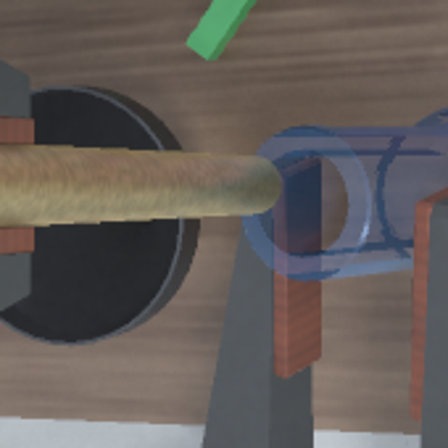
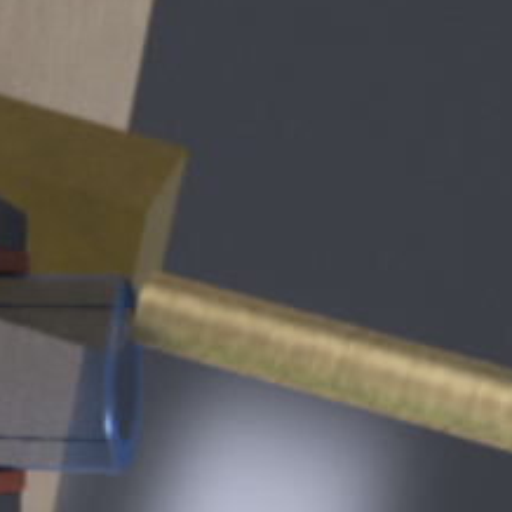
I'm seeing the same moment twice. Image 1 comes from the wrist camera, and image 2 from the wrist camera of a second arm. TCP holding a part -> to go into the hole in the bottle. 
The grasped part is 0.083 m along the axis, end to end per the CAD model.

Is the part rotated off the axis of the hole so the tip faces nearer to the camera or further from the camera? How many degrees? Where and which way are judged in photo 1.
15 deg further

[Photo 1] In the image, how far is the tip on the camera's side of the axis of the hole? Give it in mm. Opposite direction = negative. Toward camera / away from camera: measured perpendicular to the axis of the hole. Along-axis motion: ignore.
-6
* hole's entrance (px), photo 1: (301, 203)
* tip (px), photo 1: (253, 184)
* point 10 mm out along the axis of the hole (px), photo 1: (255, 206)
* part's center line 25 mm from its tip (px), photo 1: (177, 184)
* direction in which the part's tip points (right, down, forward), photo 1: [0.45, -0.01, 0.89]
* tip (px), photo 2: (141, 305)
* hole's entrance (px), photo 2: (126, 374)
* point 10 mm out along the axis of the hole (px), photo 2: (228, 376)
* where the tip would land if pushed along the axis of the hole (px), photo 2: (130, 305)
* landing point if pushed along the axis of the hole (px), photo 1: (258, 184)

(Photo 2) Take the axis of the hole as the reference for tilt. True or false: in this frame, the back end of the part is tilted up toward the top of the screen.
False

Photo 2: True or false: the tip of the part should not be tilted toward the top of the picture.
True
